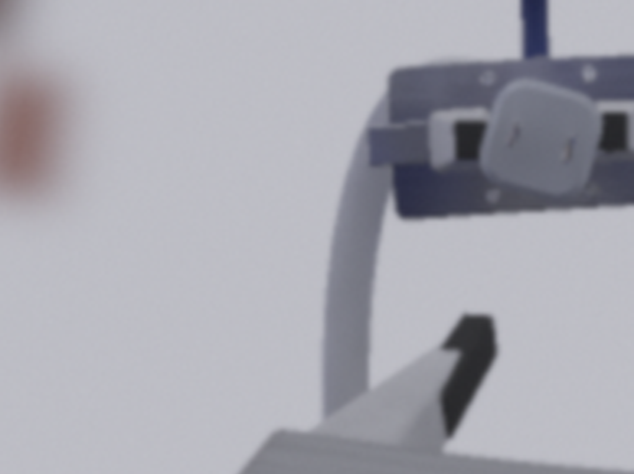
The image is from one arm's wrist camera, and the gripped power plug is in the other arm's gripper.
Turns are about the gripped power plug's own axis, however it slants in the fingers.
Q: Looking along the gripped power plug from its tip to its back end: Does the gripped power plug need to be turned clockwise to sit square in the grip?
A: no
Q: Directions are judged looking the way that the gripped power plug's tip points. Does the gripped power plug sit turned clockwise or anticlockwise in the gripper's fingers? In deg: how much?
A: anticlockwise, 19°
